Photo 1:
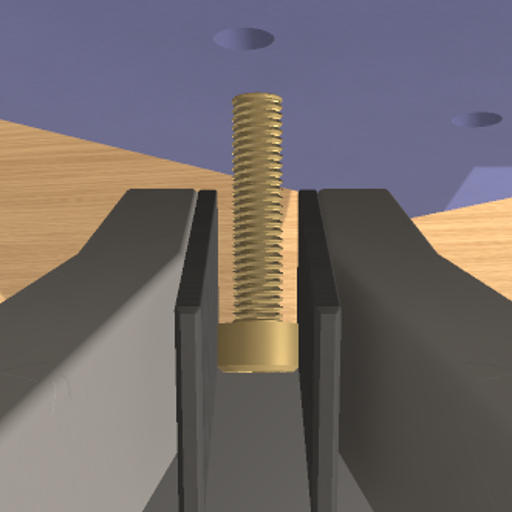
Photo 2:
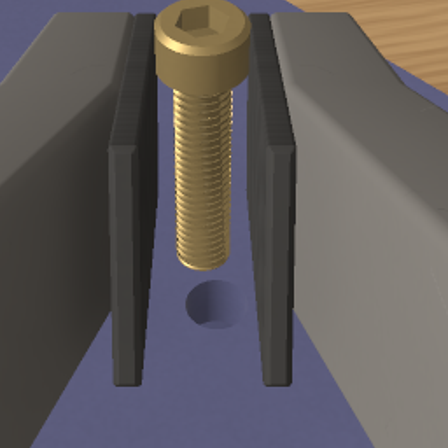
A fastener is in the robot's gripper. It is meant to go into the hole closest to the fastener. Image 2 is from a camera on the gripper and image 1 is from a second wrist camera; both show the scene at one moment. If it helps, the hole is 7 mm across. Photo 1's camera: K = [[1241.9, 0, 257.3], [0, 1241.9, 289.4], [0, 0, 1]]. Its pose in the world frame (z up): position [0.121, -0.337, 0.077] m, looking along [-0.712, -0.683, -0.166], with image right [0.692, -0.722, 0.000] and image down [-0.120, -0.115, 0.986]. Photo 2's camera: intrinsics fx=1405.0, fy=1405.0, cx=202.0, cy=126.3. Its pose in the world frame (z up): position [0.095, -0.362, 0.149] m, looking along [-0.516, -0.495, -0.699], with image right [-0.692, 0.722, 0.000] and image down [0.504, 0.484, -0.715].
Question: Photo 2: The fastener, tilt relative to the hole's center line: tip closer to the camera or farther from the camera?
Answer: Closer
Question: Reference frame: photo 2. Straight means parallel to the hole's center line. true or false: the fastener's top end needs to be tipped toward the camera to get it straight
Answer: true
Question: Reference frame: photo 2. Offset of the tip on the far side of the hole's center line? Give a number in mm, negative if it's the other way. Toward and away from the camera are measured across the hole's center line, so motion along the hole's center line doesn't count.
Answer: +2
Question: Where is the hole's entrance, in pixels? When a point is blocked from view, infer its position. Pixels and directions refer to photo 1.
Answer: (243, 39)
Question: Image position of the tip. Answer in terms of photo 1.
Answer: (257, 98)
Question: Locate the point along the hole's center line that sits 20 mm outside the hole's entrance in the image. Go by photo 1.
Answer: (243, 210)
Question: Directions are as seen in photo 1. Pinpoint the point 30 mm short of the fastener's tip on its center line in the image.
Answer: (257, 360)
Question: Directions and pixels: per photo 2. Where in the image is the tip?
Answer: (203, 252)
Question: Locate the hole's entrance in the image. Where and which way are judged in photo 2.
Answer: (216, 304)
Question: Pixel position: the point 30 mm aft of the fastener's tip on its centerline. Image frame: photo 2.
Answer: (202, 32)
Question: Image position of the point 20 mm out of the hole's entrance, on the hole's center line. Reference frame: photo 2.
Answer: (218, 180)
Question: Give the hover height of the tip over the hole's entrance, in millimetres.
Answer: 6 mm
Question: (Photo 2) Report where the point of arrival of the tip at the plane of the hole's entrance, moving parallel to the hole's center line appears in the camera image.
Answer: (203, 289)
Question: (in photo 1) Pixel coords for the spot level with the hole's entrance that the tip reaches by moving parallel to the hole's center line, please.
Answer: (257, 45)
